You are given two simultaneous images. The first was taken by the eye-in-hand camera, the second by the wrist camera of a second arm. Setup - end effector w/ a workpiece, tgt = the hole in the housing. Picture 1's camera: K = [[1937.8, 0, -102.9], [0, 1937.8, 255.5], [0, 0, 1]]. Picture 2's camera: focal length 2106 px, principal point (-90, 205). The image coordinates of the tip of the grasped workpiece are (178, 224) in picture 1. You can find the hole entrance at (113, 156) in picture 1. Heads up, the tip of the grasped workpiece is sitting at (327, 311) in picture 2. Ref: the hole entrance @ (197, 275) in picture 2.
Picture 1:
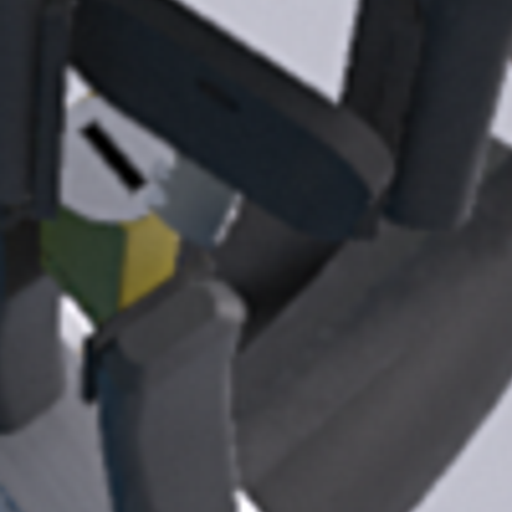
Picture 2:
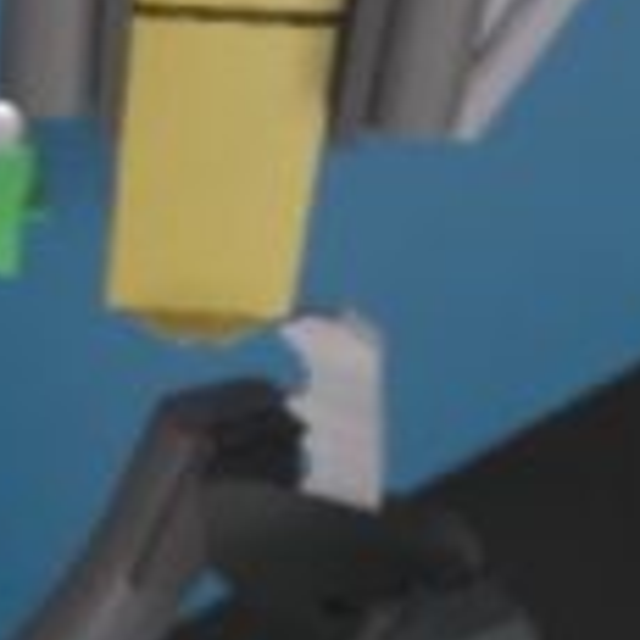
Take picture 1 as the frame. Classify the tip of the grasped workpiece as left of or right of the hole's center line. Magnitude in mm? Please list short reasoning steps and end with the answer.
Tip at (178, 224), hole at (113, 156)
Gap along the axis ≈ 4.1 mm
Pushed straight in, it lands at (176, 240)
Its miss has a component of 72.8 px right
Scale that way ≈ 9.84 px/mm
Offset = 72.8 / 9.84 = 7.4 mm
Answer: Right, 7.4 mm
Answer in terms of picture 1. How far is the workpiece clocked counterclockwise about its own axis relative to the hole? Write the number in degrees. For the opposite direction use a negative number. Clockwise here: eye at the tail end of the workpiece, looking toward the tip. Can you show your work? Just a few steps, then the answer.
Across its tip, its midline runs from (168, 216) to (189, 231)
Matched to the hole, that would run from (170, 213) to (186, 234)
So it's rolled about 18° counterclockwise
Answer: 18
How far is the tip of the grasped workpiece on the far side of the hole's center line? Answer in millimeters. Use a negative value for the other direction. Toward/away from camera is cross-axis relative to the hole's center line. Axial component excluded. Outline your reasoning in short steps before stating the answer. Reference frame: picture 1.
Picture 1: tip at (178, 224), hole at (113, 156)
Picture 2: tip at (327, 311), hole at (197, 275)
Let g be the gap along the axis, d the offset away from picture 1's camera, and s the offset to the right in picture 1
s ≈ 7.4 mm
In picture 1 it looks -6.1 mm out along the axis: 0.43 g + 0.9 d - 0.04 s = -6.1
In picture 2 it looks 1.6 mm out along the axis: 0.68 g + 0.56 d + 0.47 s = 1.6
Solving: g = 4.2 mm, d = -8.5 mm
Answer: -8.5
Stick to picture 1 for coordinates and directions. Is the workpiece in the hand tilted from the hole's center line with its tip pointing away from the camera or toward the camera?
Away
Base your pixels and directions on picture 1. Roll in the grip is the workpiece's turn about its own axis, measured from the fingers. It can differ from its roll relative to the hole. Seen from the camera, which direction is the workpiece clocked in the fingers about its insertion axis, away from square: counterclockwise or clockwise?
clockwise
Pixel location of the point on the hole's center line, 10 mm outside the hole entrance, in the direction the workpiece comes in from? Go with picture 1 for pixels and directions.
(117, 113)
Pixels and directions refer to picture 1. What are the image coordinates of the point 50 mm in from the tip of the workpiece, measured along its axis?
(226, 85)
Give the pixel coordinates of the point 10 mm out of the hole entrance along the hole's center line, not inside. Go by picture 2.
(187, 353)
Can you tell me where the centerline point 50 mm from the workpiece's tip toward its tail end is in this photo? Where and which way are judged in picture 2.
(340, 588)
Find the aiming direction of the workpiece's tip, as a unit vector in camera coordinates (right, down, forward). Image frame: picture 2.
[-0.18, -0.61, -0.78]
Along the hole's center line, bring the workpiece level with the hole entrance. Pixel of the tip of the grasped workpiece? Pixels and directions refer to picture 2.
(334, 278)
